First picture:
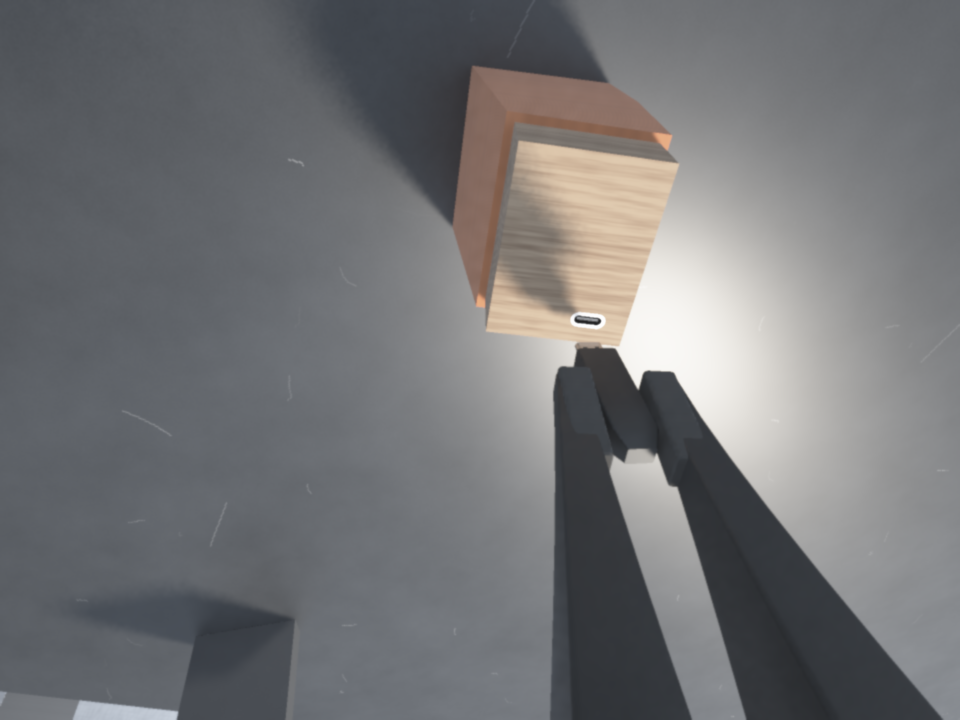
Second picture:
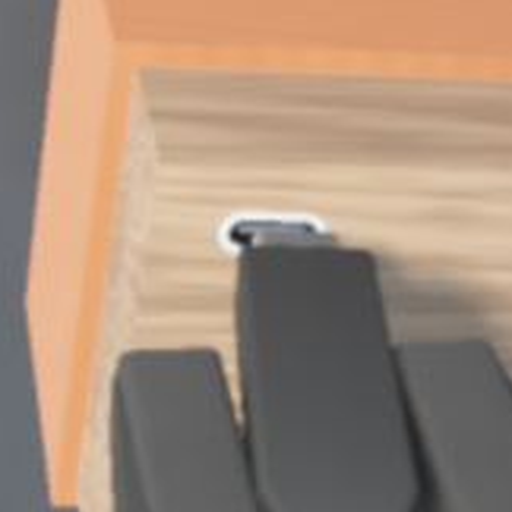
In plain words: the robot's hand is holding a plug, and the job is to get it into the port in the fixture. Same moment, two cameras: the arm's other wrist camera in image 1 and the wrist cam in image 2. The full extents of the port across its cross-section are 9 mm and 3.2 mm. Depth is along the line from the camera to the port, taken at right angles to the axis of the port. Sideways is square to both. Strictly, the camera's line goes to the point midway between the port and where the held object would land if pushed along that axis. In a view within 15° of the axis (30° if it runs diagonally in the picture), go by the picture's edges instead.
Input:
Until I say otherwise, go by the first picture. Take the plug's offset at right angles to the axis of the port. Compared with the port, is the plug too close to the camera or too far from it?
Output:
Too far
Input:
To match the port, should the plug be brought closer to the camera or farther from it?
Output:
Closer
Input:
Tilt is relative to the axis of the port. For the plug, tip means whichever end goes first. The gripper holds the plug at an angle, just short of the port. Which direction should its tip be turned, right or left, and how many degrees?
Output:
Right, 6 degrees
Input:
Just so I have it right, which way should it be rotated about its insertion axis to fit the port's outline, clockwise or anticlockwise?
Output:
Clockwise
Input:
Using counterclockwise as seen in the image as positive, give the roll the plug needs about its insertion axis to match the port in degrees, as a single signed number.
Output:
-4
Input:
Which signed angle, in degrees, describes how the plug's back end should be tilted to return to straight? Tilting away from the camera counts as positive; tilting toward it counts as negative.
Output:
-3°
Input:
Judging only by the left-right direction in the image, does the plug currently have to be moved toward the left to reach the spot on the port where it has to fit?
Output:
No
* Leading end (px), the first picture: (587, 344)
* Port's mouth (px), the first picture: (587, 320)
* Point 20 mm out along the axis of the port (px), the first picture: (598, 356)
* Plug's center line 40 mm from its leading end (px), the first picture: (630, 434)
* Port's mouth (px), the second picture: (272, 233)
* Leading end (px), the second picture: (296, 240)
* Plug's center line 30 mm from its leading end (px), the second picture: (322, 431)
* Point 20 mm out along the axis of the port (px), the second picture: (311, 350)
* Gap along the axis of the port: 7.7 mm
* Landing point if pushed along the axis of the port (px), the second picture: (281, 198)
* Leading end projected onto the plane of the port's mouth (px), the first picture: (583, 331)
